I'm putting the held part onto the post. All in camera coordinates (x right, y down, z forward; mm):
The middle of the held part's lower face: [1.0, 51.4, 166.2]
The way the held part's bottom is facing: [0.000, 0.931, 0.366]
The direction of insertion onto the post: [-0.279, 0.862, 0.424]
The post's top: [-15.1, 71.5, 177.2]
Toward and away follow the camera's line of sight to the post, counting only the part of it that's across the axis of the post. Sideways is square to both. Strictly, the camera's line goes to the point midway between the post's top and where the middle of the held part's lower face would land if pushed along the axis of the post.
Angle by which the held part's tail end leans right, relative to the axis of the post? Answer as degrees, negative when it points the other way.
-16.9

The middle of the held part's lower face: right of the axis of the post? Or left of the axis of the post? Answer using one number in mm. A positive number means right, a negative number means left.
9.0

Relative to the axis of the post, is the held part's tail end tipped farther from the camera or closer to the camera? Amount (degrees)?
Farther, 1.0°
